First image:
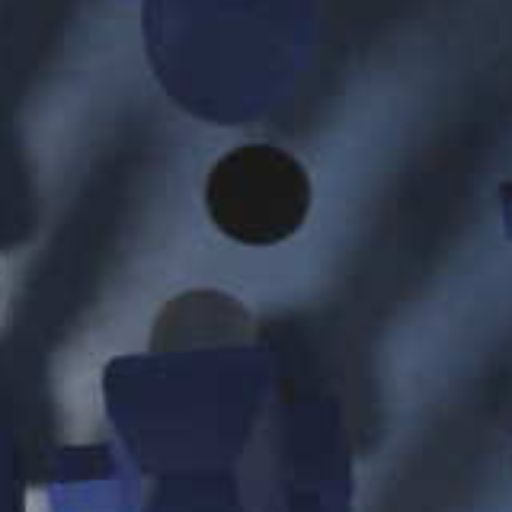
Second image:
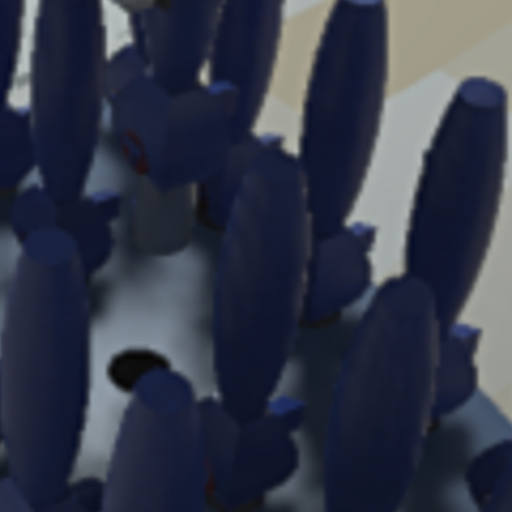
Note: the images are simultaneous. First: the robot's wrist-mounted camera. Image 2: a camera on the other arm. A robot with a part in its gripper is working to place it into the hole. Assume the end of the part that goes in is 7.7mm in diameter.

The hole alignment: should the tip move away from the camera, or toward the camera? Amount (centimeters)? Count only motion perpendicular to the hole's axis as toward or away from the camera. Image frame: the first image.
Toward, 0.50 cm

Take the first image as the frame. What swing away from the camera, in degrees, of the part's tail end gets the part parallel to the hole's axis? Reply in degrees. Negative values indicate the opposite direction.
0
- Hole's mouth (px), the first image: (257, 195)
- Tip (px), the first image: (204, 338)
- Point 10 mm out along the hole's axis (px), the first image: (260, 233)
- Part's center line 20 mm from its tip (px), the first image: (196, 477)
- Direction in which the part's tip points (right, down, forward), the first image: [0.04, -0.18, 0.98]
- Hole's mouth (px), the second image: (140, 371)
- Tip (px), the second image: (161, 236)
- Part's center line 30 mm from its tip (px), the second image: (178, 42)
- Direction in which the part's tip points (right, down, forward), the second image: [-0.01, 0.76, 0.65]
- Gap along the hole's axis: 1.82 cm
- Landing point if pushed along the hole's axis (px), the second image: (152, 337)
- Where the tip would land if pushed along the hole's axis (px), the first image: (208, 252)

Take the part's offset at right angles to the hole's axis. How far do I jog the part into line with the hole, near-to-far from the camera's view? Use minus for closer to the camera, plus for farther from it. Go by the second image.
-6.3 mm

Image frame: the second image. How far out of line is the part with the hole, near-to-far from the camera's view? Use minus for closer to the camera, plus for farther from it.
+6.3 mm
